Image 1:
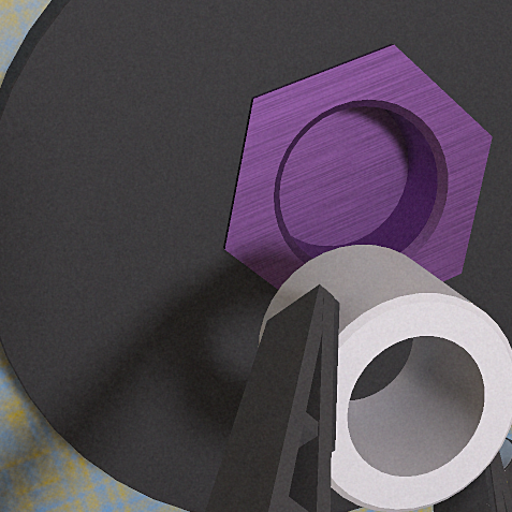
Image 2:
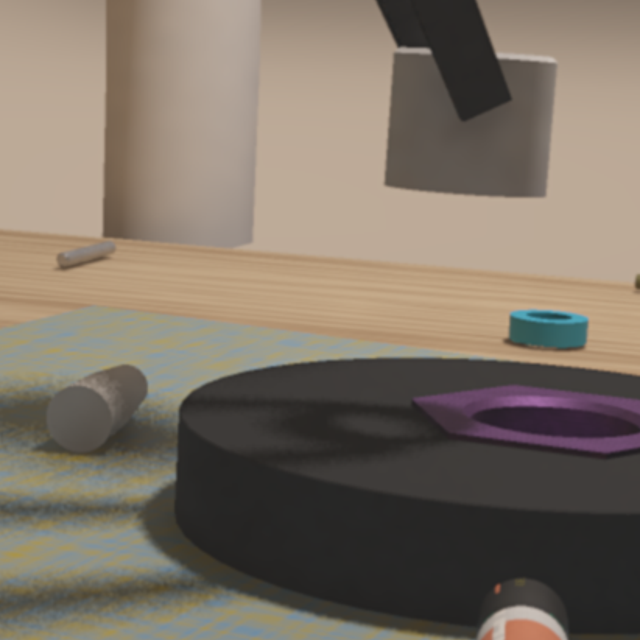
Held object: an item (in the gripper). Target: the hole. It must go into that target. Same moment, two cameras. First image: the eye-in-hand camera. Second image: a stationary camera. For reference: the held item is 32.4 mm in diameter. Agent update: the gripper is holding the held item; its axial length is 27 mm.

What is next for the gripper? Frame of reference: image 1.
Tilt the item's rear end 2° down in the image, pivoting on its leading end. Move the item 17.8 mm right and 12.1 mm up in the image. Then push it straight in.
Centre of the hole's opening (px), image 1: (363, 191)
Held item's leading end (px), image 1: (354, 340)
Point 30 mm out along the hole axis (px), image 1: (420, 232)
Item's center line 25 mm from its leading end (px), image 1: (411, 400)
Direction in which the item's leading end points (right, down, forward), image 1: [-0.34, -0.17, 0.92]
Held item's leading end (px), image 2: (464, 190)
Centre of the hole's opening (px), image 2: (556, 416)
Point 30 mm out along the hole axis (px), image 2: (567, 270)
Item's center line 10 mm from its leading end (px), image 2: (468, 140)
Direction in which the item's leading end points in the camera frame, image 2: [-0.06, 0.99, 0.13]
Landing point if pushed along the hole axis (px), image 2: (450, 409)
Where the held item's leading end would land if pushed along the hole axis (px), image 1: (281, 257)
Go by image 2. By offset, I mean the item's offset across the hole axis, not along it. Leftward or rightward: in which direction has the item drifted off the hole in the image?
Leftward
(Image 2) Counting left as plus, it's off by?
21.5 mm
